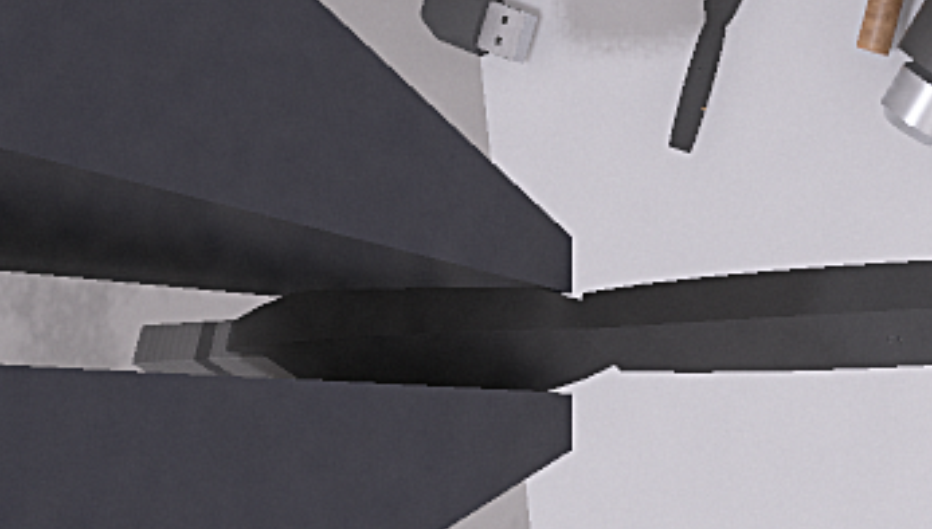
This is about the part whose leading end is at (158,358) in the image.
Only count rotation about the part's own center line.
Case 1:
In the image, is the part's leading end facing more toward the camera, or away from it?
away
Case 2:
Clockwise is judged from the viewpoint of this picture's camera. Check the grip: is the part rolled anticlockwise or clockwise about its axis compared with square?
clockwise
